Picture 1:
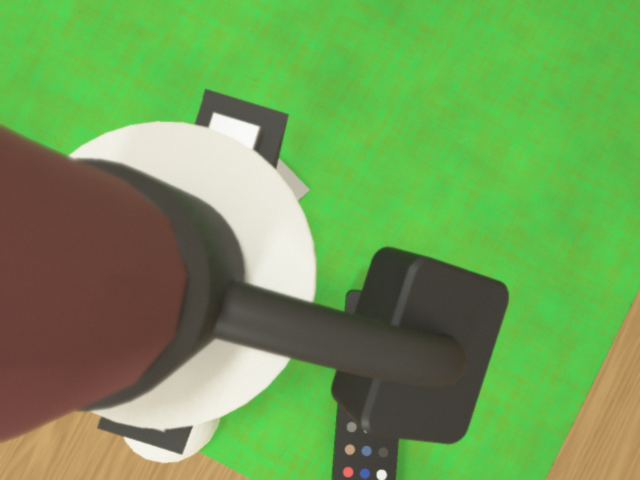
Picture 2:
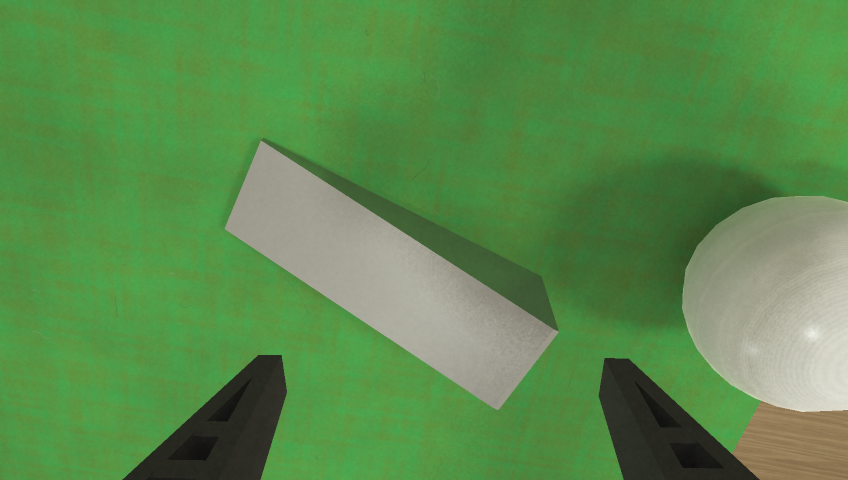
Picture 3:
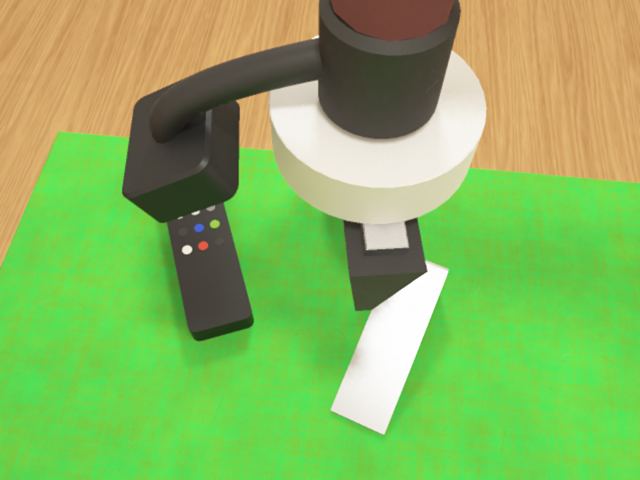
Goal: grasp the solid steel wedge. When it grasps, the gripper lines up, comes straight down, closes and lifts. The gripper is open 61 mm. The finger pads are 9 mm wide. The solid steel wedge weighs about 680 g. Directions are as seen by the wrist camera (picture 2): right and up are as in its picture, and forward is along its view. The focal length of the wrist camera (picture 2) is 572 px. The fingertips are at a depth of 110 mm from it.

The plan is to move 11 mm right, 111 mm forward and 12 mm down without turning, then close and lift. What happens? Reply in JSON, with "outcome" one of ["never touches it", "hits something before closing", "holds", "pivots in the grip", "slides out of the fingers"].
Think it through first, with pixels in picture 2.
Open fingertips: (383, 338) and (541, 340)
Their height above the table: 10 mm
Way in: clear.
The fingers overlap it by 27 mm from their tips.
They meet a corner or a slope.
That's too steep for friction to hold.
Answer: {"outcome": "slides out of the fingers"}
